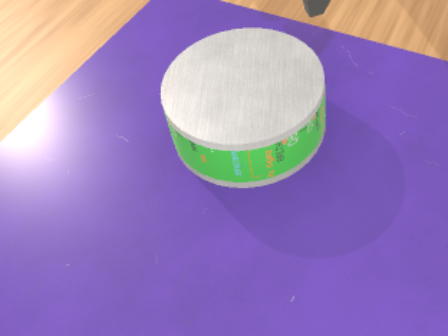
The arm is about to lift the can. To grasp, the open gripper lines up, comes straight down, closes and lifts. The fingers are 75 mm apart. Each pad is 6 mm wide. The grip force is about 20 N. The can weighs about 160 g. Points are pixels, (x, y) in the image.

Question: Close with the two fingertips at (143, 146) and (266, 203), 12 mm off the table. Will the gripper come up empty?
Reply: Yes.
